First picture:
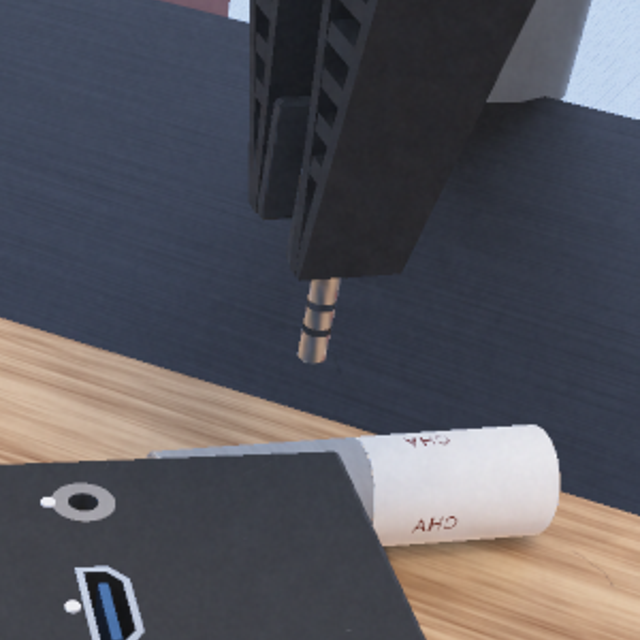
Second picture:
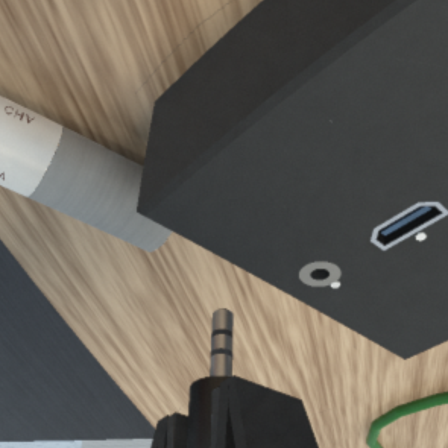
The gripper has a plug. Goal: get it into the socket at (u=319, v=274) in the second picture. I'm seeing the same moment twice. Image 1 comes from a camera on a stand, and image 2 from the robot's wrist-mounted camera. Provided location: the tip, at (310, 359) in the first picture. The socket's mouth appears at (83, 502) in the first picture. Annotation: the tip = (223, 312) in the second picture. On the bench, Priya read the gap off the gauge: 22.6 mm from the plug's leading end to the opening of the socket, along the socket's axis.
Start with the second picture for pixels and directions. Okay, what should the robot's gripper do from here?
Move the plug 18.0 mm right and 20.8 mm away from the camera. Then slide it straight in.
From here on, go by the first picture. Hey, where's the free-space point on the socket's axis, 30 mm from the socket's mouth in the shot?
(102, 308)
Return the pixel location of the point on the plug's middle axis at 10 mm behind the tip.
(324, 289)
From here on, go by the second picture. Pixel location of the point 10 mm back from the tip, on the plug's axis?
(221, 366)
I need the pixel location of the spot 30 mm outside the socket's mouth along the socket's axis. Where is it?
(328, 404)
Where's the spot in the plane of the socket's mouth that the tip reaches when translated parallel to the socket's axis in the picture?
(226, 209)
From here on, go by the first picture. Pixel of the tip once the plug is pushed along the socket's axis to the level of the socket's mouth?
(282, 502)
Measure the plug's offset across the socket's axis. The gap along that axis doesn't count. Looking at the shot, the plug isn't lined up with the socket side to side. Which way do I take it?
Left
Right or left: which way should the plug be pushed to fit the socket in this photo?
It should be pushed to the left.
